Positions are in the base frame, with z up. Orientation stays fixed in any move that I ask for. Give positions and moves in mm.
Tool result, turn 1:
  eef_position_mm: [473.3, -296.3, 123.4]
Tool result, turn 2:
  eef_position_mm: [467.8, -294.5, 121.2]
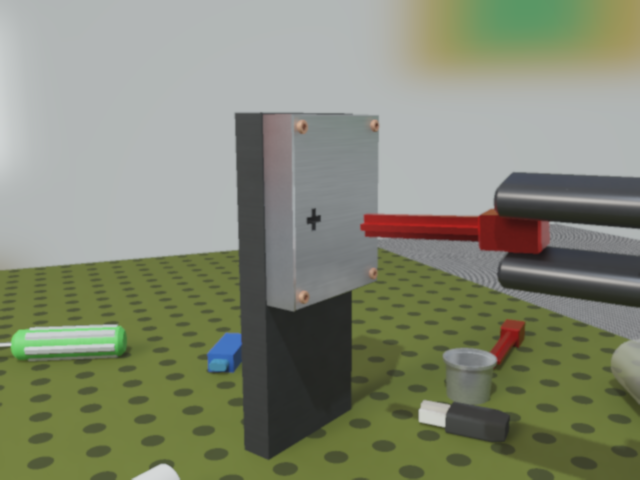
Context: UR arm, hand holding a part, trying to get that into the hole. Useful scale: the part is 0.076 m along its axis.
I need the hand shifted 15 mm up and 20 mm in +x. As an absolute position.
[487.8, -294.5, 136.2]
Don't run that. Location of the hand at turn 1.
[473.3, -296.3, 123.4]
